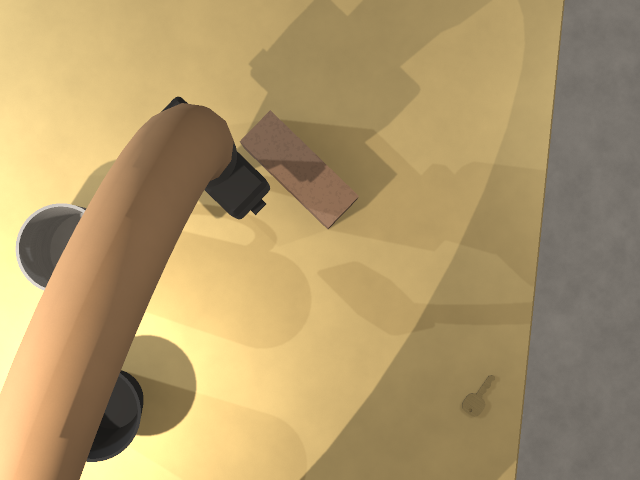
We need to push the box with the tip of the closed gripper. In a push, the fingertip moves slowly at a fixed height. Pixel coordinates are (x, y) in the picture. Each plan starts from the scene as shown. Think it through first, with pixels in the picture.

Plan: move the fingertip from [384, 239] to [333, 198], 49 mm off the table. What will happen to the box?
Center of mass: [299, 171]
Looking along the push, its line passes 1 mm left of the center of mass.
That leaves almost no lever to turn it.
Answer: It slides along with almost no turn.

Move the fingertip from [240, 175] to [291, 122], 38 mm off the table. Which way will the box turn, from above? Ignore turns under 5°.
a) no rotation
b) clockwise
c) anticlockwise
Center of mass: [299, 171]
Looking along the push, its line passes 39 mm left of the center of mass.
Pushing on the left turns it clockwise.
Answer: b

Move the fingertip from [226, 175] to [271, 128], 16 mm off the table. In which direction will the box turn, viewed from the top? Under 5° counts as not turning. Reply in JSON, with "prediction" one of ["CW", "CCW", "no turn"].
Center of mass: [299, 171]
Looking along the push, its line passes 52 mm left of the center of mass.
Pushing on the left turns it clockwise.
Answer: {"prediction": "CW"}

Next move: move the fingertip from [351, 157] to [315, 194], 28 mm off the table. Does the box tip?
Center of mass: [299, 171]
The push is 28 mm up, and the edge of the base is 25 mm past the center of mass.
Tipping takes table friction over about 0.9, and most tables have less.
Answer: No

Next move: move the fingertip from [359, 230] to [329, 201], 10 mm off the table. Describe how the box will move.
Center of mass: [299, 171]
The line of the push goes through the center of mass.
That leaves almost no lever to turn it.
Answer: It slides along with almost no turn.

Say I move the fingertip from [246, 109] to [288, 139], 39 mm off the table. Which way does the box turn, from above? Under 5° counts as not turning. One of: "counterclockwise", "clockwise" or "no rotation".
Center of mass: [299, 171]
Looking along the push, its line passes 19 mm left of the center of mass.
Pushing on the left turns it clockwise.
Answer: clockwise
